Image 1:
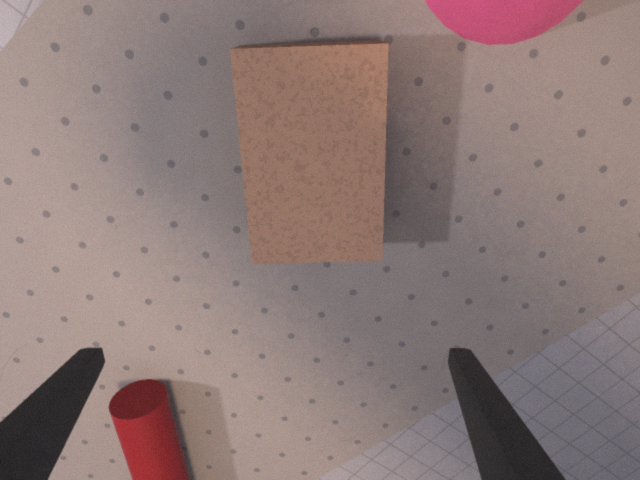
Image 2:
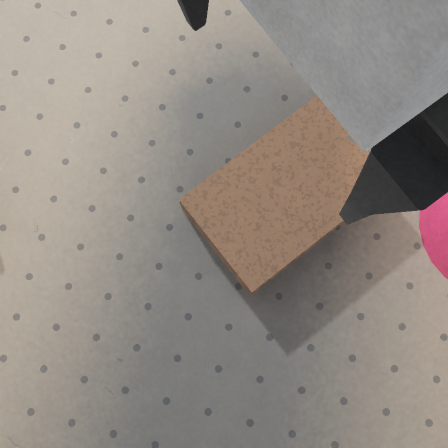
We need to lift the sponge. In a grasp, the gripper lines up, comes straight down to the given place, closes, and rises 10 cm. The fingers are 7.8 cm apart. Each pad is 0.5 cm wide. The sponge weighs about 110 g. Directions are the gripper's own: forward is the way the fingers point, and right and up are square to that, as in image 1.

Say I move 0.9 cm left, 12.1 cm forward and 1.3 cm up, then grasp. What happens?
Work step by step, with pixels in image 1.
Open fingertips: [191, 157] and [366, 157]
Their height above the table: 1.0 cm
Way in: a finger hits the sponge at [369, 172].
Answer: A finger hits the sponge on the way in.

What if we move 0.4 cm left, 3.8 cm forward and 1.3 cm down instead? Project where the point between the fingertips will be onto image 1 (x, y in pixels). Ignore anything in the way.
[275, 310]

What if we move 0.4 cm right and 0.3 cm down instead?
[292, 366]

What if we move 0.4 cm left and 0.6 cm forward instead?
[259, 338]

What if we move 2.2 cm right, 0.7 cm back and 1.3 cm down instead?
[373, 422]

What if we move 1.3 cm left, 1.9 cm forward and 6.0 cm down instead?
[248, 466]

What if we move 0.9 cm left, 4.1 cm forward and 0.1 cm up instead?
[258, 266]

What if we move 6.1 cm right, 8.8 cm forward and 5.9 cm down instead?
[435, 332]
